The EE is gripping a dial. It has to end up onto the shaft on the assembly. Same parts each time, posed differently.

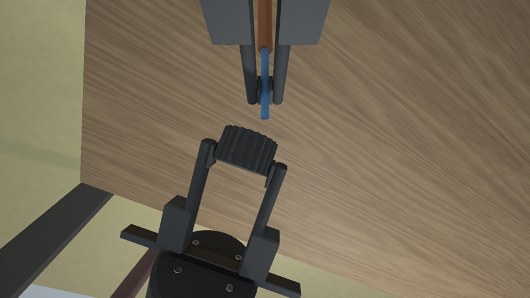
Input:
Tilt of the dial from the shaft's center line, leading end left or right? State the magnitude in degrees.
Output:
right, 19°
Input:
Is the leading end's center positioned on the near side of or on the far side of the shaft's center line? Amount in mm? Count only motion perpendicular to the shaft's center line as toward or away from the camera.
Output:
far side, 1.3 mm
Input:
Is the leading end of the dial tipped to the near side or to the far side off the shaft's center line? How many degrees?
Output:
near side, 1°
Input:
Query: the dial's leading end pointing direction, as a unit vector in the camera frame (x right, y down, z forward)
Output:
[0.32, -0.93, 0.17]

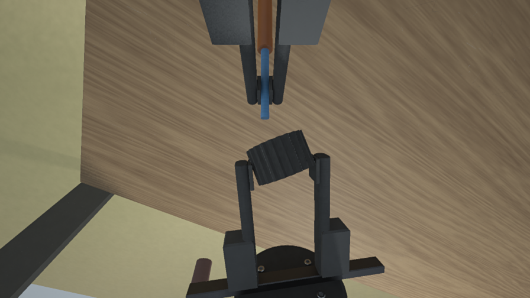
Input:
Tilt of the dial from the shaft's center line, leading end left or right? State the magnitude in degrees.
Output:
left, 21°
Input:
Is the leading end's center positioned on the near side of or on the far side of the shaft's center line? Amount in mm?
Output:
near side, 4.8 mm
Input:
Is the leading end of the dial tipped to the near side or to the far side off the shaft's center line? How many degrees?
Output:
near side, 6°
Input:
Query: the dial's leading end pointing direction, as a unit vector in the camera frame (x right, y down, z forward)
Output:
[-0.36, -0.93, 0.09]

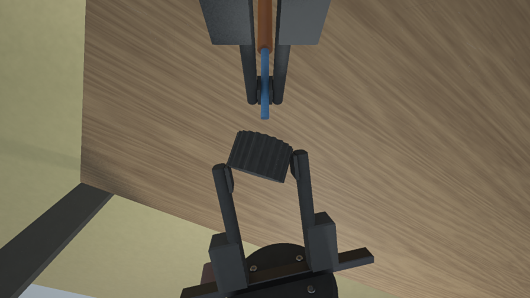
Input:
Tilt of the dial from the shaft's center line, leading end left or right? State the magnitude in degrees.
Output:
right, 17°
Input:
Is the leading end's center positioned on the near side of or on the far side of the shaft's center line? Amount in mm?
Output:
near side, 2.5 mm
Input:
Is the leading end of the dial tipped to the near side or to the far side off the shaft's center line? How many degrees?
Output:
far side, 1°
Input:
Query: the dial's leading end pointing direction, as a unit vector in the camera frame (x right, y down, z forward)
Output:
[0.29, -0.94, 0.19]

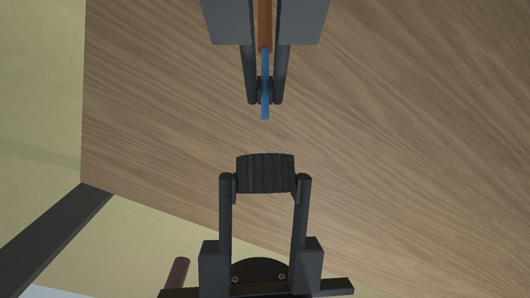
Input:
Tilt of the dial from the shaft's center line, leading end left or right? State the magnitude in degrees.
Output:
left, 2°
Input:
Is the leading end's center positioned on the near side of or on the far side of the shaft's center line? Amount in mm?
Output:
0.0 mm
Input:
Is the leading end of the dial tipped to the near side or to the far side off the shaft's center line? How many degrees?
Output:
0°
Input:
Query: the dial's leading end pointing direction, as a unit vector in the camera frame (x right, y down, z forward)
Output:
[-0.03, -0.98, 0.18]

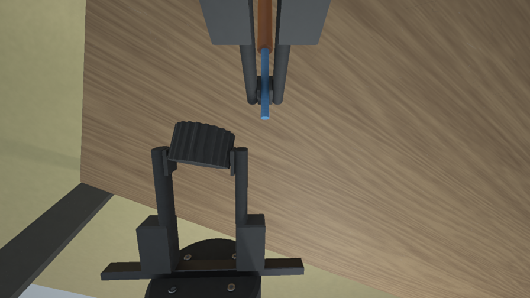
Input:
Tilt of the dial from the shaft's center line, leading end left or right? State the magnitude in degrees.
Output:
right, 7°
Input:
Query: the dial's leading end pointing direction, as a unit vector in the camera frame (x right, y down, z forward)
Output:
[0.13, -0.97, 0.19]

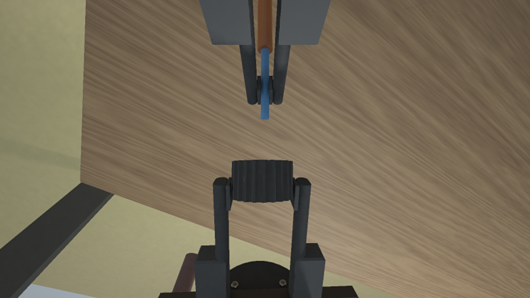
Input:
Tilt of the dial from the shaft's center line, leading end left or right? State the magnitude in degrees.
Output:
0°
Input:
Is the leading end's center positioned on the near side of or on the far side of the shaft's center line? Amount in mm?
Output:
near side, 4.7 mm
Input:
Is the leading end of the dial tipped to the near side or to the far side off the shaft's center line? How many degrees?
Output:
near side, 4°
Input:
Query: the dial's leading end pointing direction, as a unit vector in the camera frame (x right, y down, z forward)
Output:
[0.00, -0.99, 0.12]

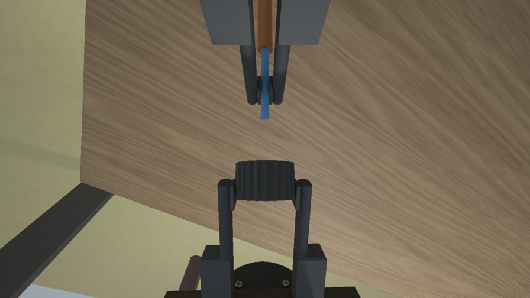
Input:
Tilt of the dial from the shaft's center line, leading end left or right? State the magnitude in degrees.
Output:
0°
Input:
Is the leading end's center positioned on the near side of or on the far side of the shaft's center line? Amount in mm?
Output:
0.0 mm
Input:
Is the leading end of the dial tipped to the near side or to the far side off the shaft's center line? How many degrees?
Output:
0°
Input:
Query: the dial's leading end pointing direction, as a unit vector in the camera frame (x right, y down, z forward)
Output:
[0.00, -0.98, 0.19]

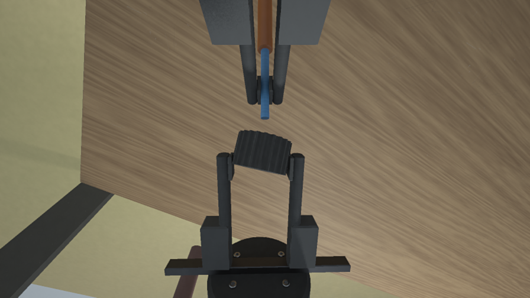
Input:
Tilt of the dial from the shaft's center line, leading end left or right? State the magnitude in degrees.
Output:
right, 12°
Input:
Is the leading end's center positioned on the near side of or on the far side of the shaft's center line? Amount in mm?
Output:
far side, 4.2 mm
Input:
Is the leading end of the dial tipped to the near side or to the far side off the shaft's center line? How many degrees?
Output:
near side, 3°
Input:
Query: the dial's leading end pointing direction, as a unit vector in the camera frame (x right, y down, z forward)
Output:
[0.21, -0.97, 0.14]
